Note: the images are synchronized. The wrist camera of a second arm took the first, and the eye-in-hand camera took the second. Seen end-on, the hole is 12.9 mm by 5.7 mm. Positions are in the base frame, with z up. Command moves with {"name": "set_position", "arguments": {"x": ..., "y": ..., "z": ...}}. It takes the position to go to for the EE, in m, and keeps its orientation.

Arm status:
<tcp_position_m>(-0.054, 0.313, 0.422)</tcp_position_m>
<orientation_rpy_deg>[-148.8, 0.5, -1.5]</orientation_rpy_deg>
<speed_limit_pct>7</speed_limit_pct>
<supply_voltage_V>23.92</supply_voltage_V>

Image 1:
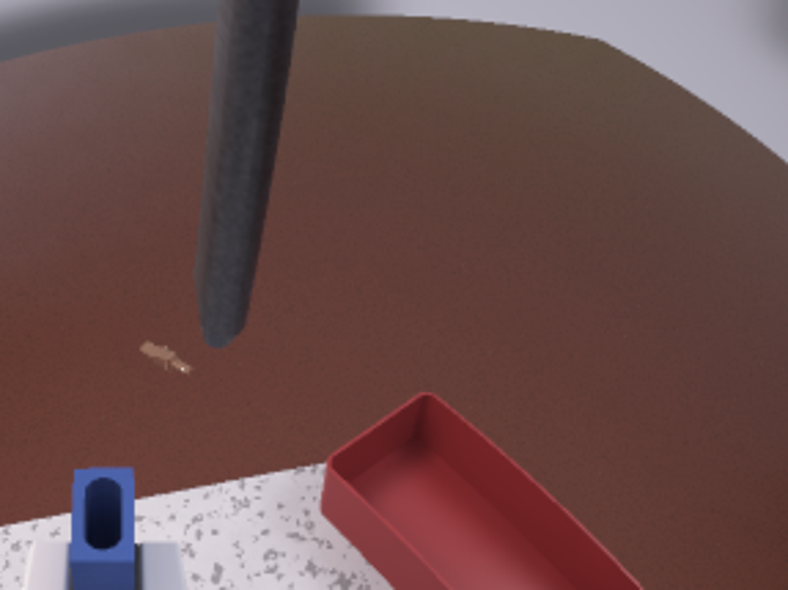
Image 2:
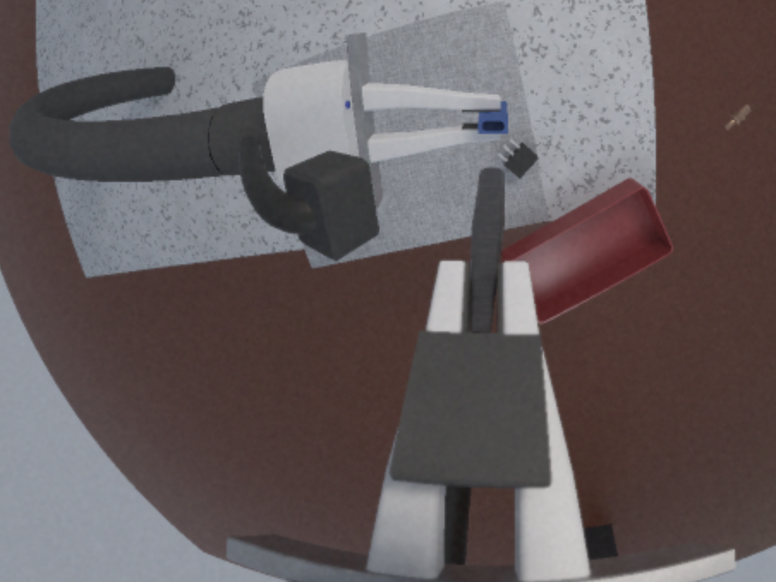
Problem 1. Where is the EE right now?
(-0.054, 0.313, 0.422)
